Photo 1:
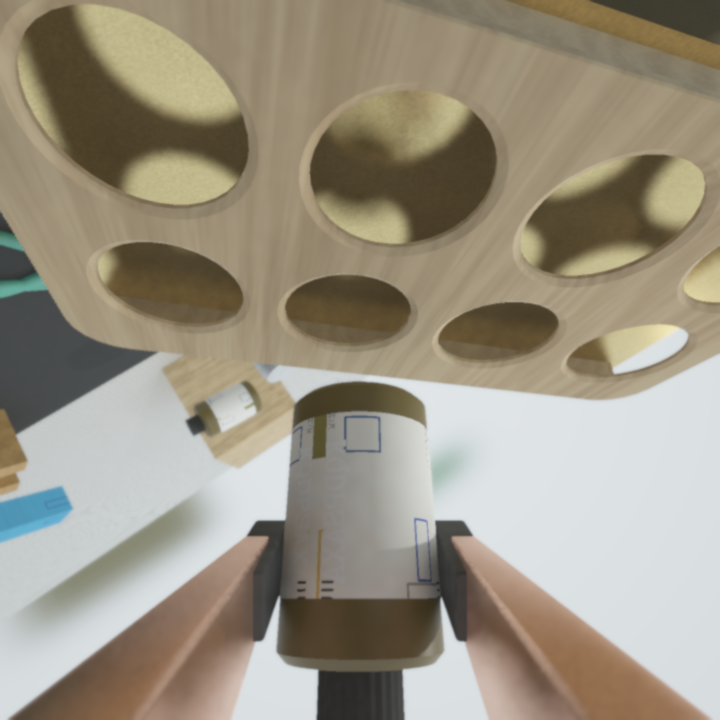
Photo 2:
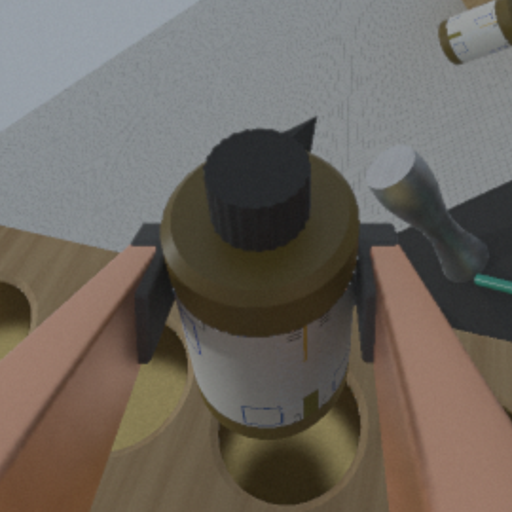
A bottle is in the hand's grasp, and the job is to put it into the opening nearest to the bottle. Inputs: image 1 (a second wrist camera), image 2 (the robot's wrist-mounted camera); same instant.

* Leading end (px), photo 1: (359, 406)
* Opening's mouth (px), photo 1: (348, 318)
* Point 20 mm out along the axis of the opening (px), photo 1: (347, 377)
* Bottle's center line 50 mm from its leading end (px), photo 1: (360, 610)
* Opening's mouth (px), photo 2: (289, 420)
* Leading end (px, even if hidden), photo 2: (273, 361)
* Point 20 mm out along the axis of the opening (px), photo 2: (288, 387)
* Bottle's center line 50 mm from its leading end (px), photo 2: (263, 239)
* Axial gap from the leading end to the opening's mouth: 27.5 mm
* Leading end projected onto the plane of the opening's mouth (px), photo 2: (277, 409)
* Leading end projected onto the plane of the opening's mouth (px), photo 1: (359, 323)

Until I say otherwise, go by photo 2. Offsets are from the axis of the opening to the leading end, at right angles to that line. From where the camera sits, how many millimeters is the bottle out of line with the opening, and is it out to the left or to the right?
3.2 mm, to the left

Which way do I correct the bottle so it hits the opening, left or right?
right

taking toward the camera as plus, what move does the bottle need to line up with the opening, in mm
+3.3 mm

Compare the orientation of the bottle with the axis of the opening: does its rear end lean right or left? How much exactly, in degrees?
0 deg

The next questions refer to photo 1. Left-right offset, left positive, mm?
-3.5 mm

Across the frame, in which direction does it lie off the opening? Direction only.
right
